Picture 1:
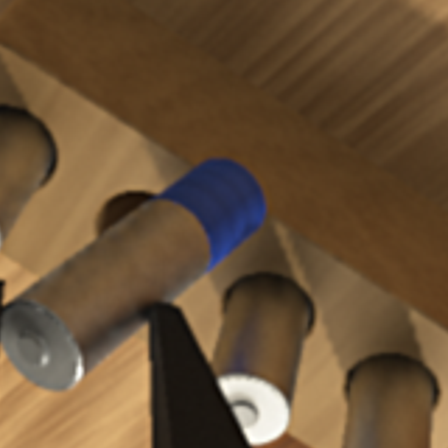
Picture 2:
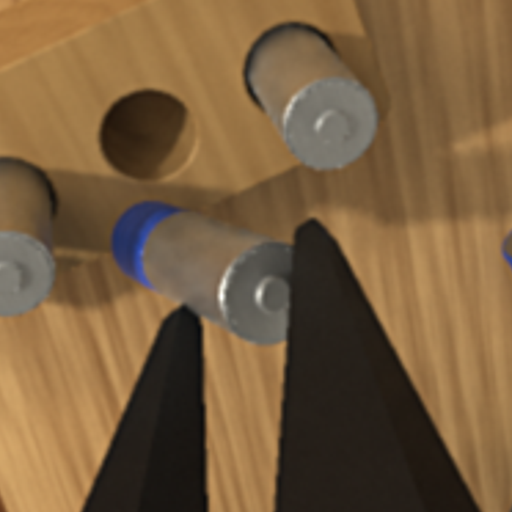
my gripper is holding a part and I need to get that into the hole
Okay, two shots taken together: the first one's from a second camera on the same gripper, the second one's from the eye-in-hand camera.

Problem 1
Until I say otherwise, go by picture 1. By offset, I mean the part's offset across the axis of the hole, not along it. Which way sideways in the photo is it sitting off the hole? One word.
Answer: right
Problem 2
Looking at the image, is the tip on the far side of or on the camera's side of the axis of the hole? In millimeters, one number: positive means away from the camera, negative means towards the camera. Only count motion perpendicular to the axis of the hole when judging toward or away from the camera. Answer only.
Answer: -14
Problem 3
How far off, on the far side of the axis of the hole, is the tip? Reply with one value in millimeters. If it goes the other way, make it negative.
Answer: -14
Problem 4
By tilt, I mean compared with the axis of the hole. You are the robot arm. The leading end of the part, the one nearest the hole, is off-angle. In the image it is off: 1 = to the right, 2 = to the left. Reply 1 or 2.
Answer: 1
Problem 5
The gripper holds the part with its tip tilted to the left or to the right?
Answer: The tip is tilted to the right.
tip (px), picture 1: (227, 197)
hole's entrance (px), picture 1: (141, 232)
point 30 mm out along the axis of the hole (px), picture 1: (96, 334)
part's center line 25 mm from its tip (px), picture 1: (141, 265)
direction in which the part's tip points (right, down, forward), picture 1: [0.59, -0.46, 0.66]
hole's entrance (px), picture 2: (149, 137)
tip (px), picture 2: (150, 241)
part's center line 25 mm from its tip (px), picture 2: (202, 264)
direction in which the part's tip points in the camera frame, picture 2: [-0.41, -0.17, 0.90]
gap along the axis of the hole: 2 mm
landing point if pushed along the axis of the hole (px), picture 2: (148, 235)
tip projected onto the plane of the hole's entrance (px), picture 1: (230, 190)
